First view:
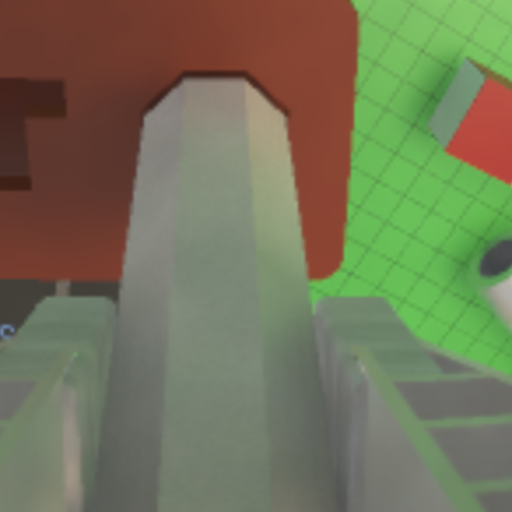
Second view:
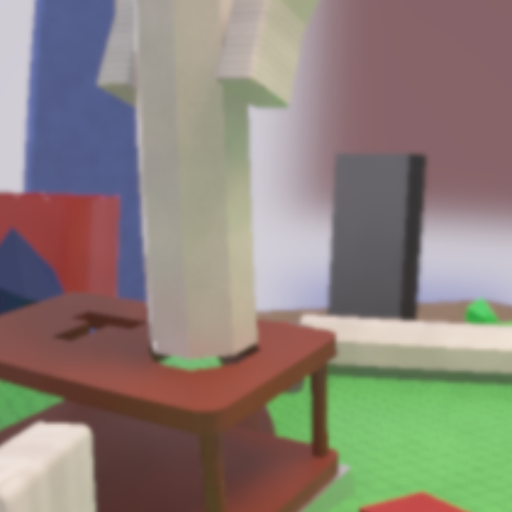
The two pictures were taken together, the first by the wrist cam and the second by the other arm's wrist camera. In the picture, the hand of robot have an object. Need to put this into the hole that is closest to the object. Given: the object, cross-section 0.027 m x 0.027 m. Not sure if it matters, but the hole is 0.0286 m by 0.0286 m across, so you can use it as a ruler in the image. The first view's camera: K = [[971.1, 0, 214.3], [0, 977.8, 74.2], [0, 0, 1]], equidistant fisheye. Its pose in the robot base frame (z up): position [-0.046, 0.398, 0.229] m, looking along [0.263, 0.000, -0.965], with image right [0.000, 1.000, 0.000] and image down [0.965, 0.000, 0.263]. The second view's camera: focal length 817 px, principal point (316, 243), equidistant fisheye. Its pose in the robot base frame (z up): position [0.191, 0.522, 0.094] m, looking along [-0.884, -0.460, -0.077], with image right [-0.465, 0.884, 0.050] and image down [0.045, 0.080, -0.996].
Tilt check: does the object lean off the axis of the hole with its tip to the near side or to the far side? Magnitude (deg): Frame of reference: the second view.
0.0°
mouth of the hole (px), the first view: (215, 137)
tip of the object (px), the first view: (214, 142)
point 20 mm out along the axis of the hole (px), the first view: (215, 189)
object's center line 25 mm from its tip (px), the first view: (214, 210)
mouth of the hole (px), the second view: (203, 349)
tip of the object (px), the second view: (203, 340)
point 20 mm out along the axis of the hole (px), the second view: (199, 276)
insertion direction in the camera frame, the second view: [0.02, 0.98, 0.21]
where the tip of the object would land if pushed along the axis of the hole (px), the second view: (203, 348)
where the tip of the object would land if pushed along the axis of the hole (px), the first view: (214, 137)
